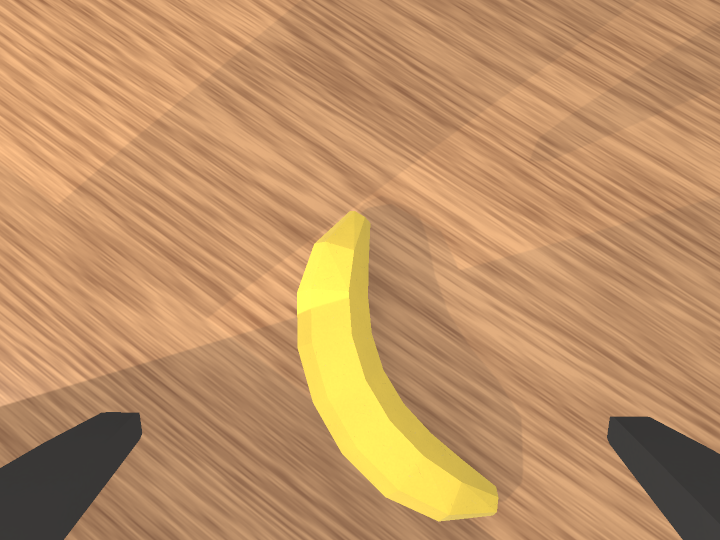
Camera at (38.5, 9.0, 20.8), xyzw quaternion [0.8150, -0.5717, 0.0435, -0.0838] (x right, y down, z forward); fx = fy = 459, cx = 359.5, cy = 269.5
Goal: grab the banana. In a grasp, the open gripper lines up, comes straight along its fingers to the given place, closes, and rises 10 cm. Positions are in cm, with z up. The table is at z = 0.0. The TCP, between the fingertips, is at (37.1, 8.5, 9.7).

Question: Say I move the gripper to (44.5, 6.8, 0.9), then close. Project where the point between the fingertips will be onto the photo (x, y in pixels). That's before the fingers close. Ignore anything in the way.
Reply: (463, 246)

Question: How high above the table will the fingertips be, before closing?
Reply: 0.9 cm

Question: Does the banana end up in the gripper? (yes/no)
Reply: no

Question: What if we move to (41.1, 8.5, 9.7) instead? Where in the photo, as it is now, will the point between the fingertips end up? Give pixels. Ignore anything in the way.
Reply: (427, 264)

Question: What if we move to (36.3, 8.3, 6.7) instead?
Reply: (367, 440)

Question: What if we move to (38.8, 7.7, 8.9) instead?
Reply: (423, 364)

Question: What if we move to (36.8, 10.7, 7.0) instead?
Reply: (298, 395)
